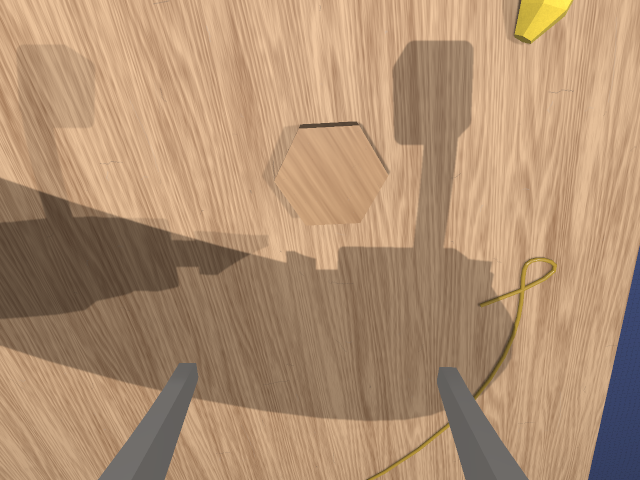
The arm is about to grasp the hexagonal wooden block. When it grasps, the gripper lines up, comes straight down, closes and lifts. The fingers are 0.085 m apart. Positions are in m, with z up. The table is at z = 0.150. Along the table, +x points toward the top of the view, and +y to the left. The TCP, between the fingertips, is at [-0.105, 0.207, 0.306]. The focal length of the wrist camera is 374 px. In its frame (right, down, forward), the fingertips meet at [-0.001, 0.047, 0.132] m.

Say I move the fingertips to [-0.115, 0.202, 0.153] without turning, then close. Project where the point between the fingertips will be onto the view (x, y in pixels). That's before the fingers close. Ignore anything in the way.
[327, 229]

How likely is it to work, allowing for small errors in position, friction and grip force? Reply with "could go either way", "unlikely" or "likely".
unlikely
